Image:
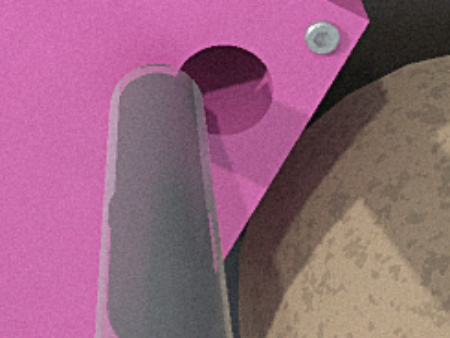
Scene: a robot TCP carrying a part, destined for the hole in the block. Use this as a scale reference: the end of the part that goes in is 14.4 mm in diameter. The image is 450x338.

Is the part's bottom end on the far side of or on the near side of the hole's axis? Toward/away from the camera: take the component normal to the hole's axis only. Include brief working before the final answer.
Tip at (156, 105), hole at (223, 90)
Gap along the axis ≈ 5.2 mm
Pushed straight in, it lands at (157, 88)
Its miss has a component of 4.1 px to the near side
Scale that way ≈ 5.72 px/mm
Offset = 4.1 / 5.72 = 0.7 mm
Answer: Near side
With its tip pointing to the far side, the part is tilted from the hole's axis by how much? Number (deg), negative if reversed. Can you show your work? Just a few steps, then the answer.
If it were straight, the part would be seen about 29° from end-on
It's seen about 25° from end-on
Its tail end leans 29 - 25 = 4° to the near side, so its tip points to the far side
Answer: 4
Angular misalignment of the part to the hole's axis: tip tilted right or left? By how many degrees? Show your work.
Tip at (156, 105)
50 mm back along its center line: (162, 302)
If it were straight, that would be at (152, 329)
The difference has a component of 11.5 px right
At about 9.04 px/mm, that's 11.5 / 9.04 = 1.3 mm
Its tail end leans asin(1.3 / 50) = 1° that way, so its tip points left
Answer: Left, 1°
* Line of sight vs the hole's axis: 28°
